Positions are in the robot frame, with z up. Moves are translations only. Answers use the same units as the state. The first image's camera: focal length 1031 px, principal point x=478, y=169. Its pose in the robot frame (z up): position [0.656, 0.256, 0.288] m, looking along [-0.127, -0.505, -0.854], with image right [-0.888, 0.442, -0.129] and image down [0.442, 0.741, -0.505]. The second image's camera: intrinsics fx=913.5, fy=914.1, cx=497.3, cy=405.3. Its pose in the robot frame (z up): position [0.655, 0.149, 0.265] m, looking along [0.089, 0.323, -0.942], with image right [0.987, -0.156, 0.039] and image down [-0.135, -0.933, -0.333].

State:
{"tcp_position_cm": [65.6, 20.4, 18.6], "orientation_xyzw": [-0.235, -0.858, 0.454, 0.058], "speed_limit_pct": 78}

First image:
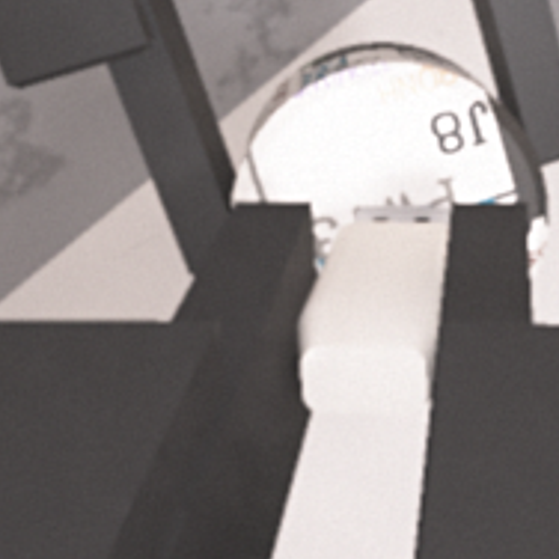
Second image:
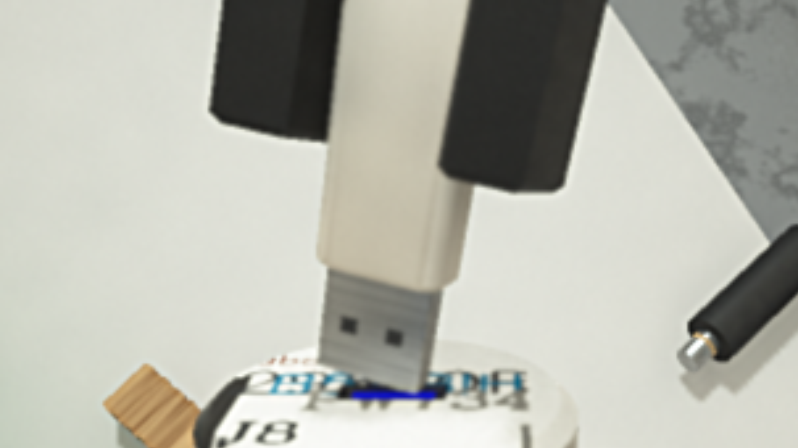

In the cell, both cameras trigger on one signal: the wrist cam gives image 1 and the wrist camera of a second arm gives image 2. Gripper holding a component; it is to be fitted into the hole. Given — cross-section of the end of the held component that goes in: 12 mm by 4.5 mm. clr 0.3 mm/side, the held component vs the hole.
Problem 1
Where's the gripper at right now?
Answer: [65.6, 20.4, 18.6]
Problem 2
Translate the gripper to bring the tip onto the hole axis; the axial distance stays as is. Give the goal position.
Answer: [65.8, 20.5, 18.5]
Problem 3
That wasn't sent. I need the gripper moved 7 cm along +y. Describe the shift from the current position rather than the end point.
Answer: [0.0, 7.0, 0.0]
